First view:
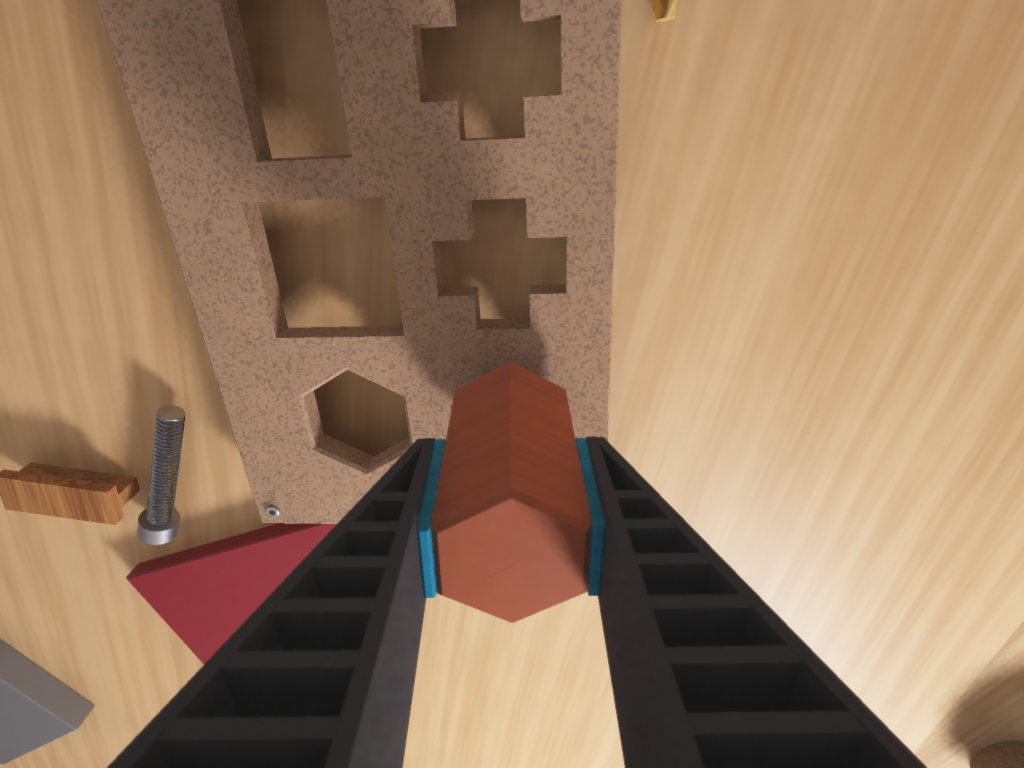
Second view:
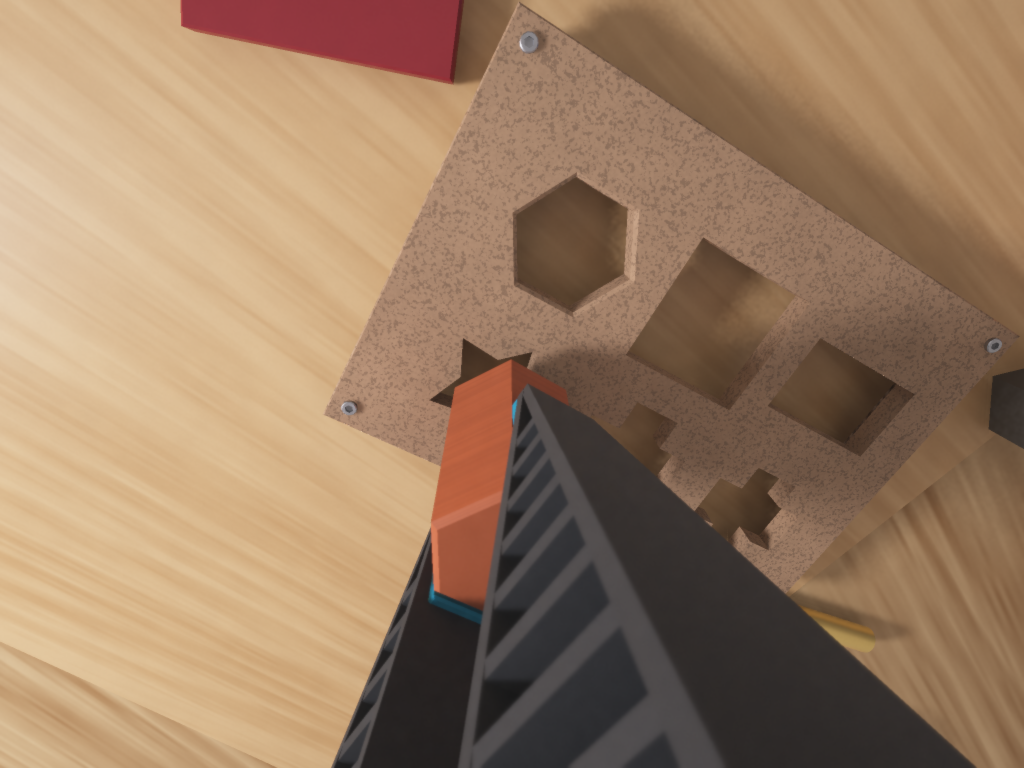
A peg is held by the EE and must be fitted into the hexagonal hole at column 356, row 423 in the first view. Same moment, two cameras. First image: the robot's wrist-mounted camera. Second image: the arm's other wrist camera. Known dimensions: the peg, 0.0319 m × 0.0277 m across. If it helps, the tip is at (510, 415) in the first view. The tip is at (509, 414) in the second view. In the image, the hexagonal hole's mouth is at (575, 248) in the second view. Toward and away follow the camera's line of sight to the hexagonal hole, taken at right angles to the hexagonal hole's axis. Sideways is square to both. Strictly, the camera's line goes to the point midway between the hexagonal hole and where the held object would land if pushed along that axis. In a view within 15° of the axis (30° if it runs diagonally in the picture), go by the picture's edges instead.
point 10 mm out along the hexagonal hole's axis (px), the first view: (344, 443)
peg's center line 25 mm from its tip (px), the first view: (511, 472)
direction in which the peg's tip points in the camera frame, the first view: [-0.01, -0.45, 0.89]
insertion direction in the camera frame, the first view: [0.08, -0.45, 0.89]
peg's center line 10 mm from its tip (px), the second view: (509, 434)
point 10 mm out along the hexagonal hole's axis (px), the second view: (581, 255)
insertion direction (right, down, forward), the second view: [-0.05, -0.39, 0.92]
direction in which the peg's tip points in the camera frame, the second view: [-0.01, -0.45, 0.89]
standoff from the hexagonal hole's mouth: 5.8 mm
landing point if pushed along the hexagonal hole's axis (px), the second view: (508, 404)
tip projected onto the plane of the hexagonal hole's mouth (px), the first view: (512, 404)
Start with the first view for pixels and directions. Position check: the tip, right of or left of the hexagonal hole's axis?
right
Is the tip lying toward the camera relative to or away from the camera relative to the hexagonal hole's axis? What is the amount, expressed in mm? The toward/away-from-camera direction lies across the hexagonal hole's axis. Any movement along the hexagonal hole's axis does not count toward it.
23.6 mm toward
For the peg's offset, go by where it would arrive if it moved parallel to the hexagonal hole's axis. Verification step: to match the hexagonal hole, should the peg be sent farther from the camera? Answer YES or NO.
YES
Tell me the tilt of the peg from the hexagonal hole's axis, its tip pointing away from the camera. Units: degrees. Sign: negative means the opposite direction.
+2.0
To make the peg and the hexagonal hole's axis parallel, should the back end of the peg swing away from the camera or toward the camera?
away
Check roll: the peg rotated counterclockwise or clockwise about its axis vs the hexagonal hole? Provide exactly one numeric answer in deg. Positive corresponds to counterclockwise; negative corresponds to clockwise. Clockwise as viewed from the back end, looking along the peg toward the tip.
-2.4
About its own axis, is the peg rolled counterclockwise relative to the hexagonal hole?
no
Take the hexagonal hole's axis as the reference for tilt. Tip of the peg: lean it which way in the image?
Right
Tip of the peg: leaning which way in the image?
Left
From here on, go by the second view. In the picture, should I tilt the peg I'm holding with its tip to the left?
Yes
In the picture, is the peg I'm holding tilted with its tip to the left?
No
